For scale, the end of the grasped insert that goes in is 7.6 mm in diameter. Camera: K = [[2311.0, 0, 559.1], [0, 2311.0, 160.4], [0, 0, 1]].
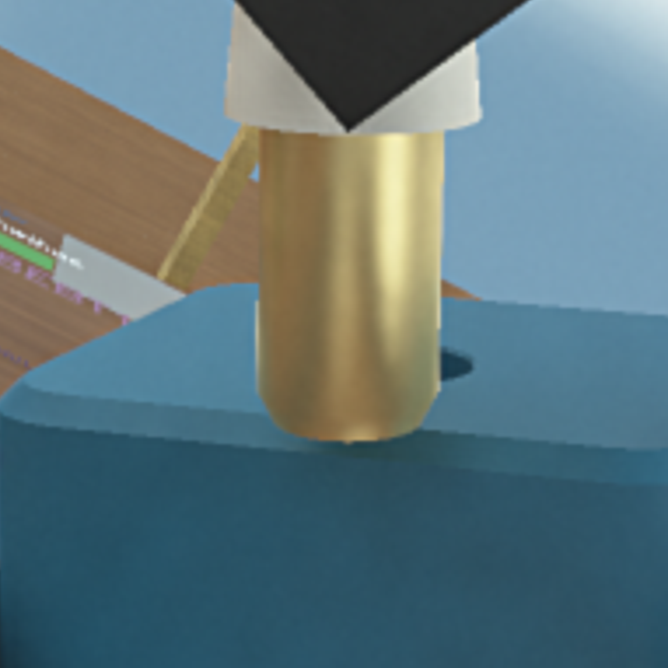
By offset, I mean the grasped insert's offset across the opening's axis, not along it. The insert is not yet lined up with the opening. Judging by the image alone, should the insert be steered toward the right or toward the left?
Toward the right
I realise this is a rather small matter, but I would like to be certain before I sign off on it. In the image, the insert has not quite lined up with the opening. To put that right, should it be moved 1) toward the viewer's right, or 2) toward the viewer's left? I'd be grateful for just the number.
1
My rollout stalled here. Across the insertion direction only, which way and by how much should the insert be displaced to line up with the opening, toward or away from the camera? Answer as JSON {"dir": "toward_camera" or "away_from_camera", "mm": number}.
{"dir": "away_from_camera", "mm": 14}
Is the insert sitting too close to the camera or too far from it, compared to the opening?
Too close
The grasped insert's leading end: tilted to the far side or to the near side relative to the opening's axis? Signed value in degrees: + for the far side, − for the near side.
1.6
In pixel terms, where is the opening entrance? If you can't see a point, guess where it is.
[383, 362]
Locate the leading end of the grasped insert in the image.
[347, 419]
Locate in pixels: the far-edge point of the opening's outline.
[383, 341]
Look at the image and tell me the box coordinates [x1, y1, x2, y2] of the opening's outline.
[293, 341, 473, 384]
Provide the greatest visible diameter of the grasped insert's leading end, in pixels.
149
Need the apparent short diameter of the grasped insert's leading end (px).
43
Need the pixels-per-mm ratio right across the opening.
20.9
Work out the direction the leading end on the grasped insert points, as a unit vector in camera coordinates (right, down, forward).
[-0.03, 0.98, 0.18]
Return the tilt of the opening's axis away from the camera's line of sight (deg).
76.3
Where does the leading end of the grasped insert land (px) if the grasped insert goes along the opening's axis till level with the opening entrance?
[347, 439]
